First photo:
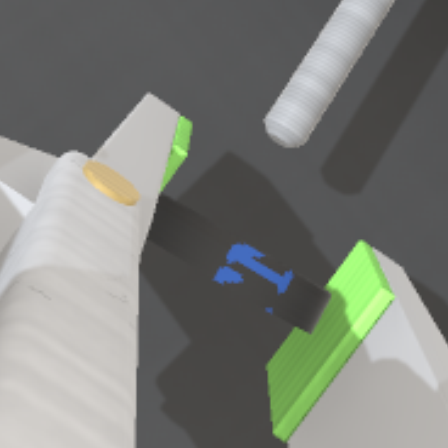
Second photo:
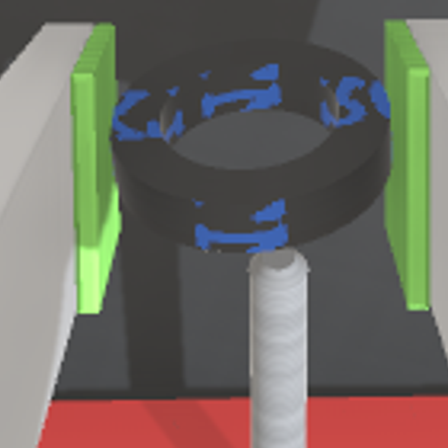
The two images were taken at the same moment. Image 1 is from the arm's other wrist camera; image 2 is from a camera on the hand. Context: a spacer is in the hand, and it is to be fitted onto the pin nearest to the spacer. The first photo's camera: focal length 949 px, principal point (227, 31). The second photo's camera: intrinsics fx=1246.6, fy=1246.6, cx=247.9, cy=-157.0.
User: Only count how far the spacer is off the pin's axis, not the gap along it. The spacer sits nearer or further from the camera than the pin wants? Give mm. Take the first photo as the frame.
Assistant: Nearer, 1 mm.
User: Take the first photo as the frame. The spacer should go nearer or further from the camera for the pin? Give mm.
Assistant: Further, 1 mm.
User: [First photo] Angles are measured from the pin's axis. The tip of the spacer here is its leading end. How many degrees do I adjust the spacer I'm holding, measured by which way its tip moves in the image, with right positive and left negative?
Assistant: 3.0°
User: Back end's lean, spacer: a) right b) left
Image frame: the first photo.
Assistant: a
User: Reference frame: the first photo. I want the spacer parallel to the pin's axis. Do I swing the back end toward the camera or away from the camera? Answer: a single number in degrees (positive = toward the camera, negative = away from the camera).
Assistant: 4.1
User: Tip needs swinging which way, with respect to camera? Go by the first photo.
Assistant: Away from the camera.
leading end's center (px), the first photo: (239, 239)
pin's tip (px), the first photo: (278, 140)
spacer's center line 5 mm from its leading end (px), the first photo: (219, 275)
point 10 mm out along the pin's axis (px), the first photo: (236, 205)
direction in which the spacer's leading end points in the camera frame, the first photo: [0.50, -0.84, 0.20]
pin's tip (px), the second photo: (278, 257)
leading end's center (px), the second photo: (253, 160)
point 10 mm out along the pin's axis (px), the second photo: (278, 180)
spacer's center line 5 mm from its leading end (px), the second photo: (249, 116)
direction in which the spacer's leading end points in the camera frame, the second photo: [0.08, 0.92, 0.38]
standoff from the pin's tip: 14 mm
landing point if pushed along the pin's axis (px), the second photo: (254, 267)
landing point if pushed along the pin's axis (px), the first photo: (296, 150)
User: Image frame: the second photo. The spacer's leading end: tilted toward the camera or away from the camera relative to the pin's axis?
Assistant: toward
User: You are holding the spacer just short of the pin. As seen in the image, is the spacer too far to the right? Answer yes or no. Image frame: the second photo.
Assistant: No
